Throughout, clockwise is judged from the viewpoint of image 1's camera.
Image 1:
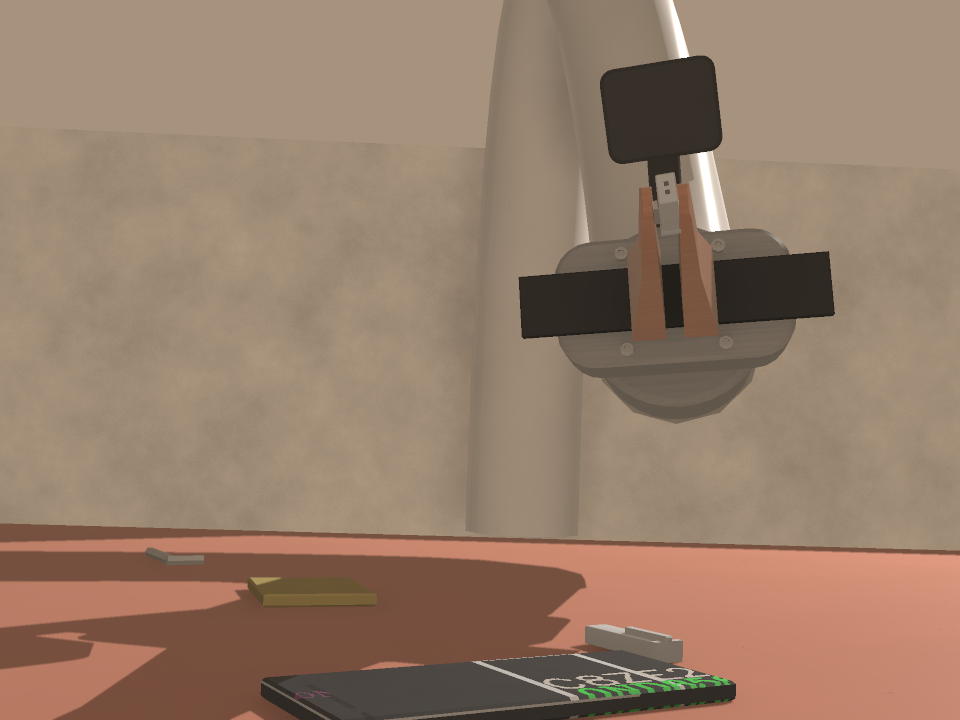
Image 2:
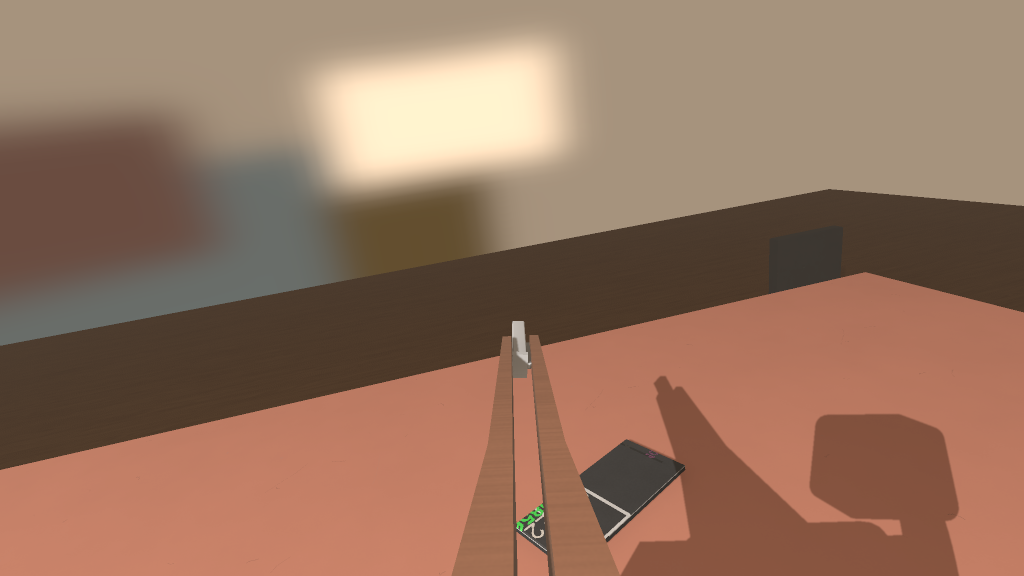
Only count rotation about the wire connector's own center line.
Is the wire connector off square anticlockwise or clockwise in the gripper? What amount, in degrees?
Anticlockwise, 4 deg
